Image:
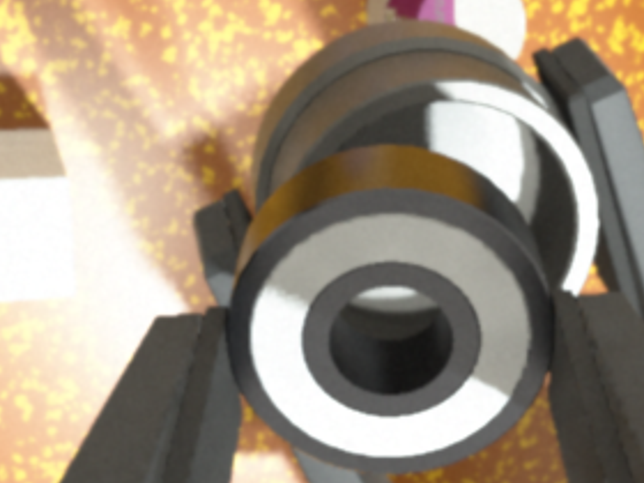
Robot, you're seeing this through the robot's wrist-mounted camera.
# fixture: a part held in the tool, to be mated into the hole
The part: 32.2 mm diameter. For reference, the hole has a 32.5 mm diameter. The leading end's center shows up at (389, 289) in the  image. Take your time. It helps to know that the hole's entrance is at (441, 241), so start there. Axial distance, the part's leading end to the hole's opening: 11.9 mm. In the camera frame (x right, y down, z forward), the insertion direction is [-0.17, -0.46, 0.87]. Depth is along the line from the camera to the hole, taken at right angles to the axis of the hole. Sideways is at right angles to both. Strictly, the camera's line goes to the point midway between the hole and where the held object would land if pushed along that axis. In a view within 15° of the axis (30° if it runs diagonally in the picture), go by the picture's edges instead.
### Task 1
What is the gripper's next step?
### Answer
Tilt the part's back end 9° right, pivoting on its leading end. Shift the part 7.4 mm right and 3.2 mm away from the camera. Then push it straight in.
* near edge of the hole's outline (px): (385, 118)
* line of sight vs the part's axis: 28°
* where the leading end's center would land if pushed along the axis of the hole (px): (372, 246)
